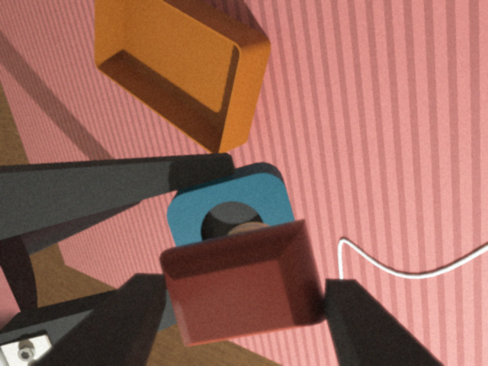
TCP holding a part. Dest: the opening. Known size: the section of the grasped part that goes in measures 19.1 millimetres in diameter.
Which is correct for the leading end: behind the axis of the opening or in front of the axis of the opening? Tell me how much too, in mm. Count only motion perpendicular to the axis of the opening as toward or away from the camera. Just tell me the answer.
in front, 0.9 mm
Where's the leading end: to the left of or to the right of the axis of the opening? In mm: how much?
right, 6.9 mm
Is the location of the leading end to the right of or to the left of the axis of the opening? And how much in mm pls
right, 6.9 mm
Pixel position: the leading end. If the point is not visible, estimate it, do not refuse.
(256, 256)
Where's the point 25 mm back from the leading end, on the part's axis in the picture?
(237, 294)
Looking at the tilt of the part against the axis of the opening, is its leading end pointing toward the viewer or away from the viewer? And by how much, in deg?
away, 5°
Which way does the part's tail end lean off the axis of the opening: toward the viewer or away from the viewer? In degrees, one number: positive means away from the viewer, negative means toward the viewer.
-5
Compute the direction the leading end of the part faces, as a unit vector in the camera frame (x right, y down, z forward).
[0.18, -0.15, 0.97]
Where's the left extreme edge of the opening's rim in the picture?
(200, 230)
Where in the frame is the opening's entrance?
(232, 232)
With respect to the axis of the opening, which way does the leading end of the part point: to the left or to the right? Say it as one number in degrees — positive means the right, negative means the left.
10
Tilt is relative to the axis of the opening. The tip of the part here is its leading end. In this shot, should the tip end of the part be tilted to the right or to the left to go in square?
It should be tilted to the left.
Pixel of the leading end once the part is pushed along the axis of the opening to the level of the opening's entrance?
(255, 230)
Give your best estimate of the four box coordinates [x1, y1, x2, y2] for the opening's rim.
[200, 201, 264, 261]
